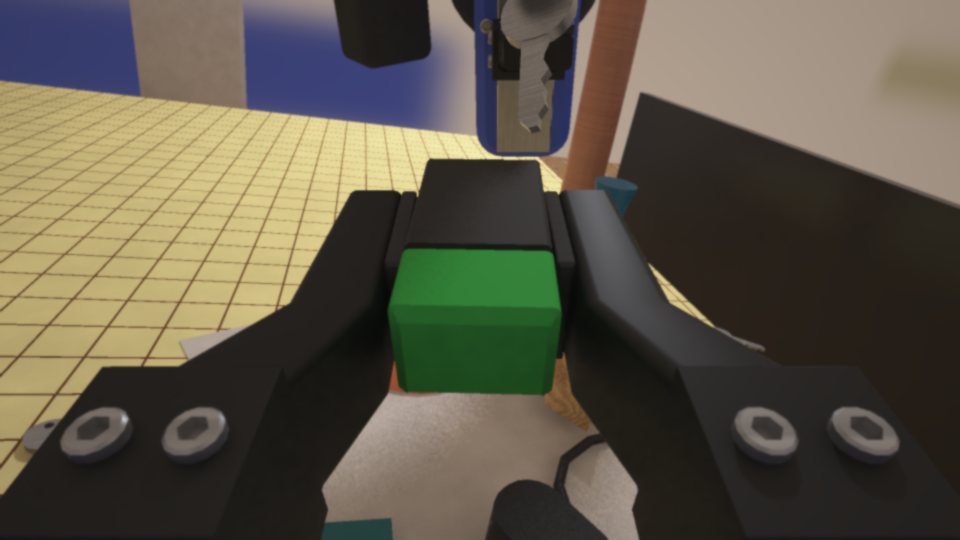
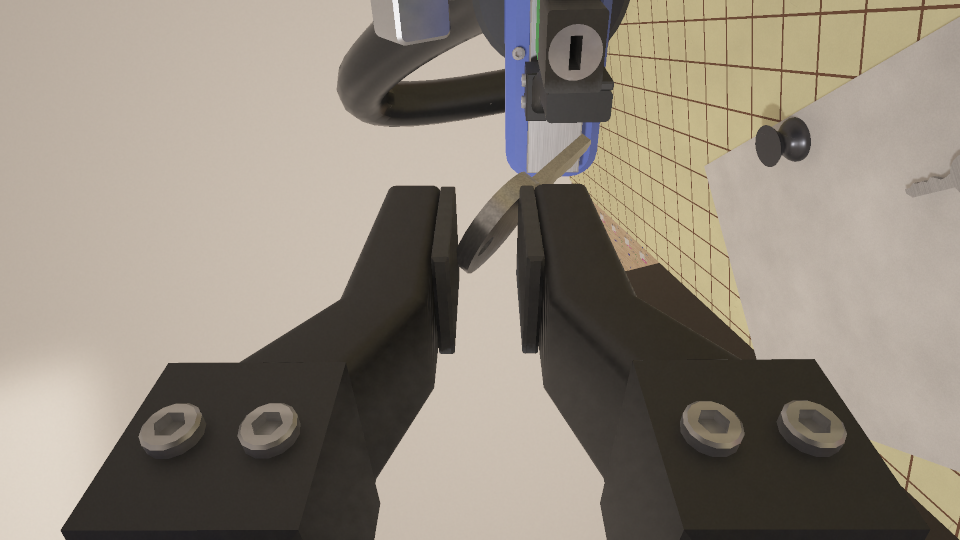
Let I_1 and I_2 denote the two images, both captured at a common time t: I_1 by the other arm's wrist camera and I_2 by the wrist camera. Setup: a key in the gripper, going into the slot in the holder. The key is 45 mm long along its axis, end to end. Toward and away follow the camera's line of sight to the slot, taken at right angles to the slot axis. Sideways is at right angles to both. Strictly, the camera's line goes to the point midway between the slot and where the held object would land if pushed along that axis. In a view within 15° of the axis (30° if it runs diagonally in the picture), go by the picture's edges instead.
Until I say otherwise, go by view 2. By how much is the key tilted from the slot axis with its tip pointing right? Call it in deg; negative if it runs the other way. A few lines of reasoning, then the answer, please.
Tip at x=584, y=144
30 mm back along its center line: x=512, y=209
If it were straight, that would be at x=607, y=217
The difference has a component of 87.5 px left
At about 5.75 px/mm, that's 87.5 / 5.75 = 15.2 mm
Its tail end leans asin(15.2 / 30) = 30° that way, so its tip points right
So: 30
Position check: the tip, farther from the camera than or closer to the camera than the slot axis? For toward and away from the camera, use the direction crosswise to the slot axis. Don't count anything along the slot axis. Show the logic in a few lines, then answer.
View 2: tip at x=584, y=144, slot at x=575, y=53
View 1: tip at x=534, y=129, slot at x=483, y=196
Let g be the gap along the axis, d the offset away from view 2's camera, and s the offset to the right in view 2
s ≈ -5.3 mm
In view 2 it looks 17.6 mm out along the axis: 0.29 g + 0.96 d + 0.06 s = 17.6
In view 1 it looks 15.7 mm out along the axis: 0.48 g - 0.32 d - 0.82 s = 15.7
Solving: g = 30.0 mm, d = 9.6 mm
So: Farther
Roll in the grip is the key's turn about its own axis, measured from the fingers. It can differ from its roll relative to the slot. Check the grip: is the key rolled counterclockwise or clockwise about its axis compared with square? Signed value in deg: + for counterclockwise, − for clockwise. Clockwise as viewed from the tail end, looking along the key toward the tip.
-24
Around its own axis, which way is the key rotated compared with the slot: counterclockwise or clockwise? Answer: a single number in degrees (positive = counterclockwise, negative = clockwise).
-25
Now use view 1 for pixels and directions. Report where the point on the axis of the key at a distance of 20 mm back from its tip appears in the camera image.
x=536, y=59
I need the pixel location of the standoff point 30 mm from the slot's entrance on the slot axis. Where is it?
x=486, y=133
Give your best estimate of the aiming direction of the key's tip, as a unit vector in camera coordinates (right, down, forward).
[-0.06, 0.93, -0.36]
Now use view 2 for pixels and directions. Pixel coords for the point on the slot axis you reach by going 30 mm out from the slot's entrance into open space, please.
x=593, y=93
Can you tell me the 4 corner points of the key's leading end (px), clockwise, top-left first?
x=582, y=137, x=590, y=143, x=586, y=151, x=577, y=145
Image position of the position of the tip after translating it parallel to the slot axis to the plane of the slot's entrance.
x=568, y=96
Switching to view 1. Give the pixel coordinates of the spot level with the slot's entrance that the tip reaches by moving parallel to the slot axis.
x=543, y=193
